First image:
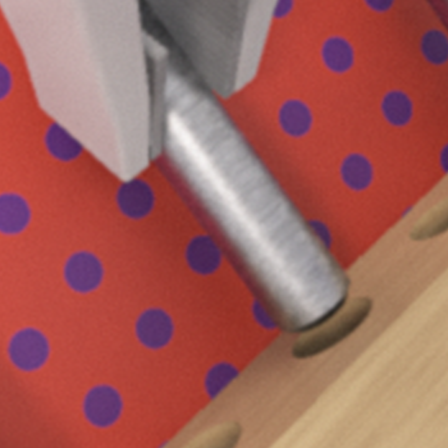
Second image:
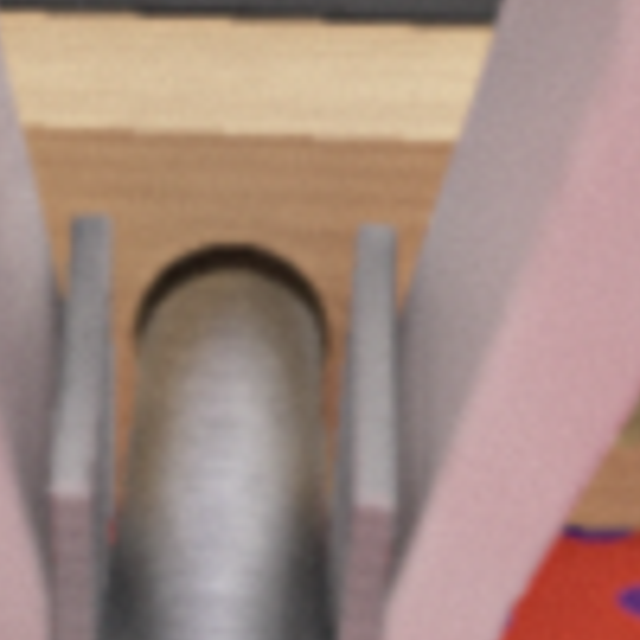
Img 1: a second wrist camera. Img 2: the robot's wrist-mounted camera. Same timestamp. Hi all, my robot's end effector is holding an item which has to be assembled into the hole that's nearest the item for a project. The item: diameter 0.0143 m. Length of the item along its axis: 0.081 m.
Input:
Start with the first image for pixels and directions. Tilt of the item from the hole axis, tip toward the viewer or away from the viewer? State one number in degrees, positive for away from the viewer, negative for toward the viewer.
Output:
0

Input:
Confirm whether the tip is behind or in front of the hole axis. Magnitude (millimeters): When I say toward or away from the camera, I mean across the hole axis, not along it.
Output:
In front, 0.1 mm
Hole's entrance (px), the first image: (331, 327)
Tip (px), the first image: (320, 313)
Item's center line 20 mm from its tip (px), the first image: (249, 217)
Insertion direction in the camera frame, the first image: [0.60, 0.79, 0.12]
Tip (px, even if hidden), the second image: (231, 352)
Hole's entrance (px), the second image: (230, 339)
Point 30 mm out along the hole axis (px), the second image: (224, 480)
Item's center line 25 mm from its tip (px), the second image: (225, 470)
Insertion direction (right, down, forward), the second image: [0.05, -0.51, 0.86]
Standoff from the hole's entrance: 3.1 mm
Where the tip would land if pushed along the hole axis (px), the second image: (232, 339)
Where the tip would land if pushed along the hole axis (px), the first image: (331, 327)
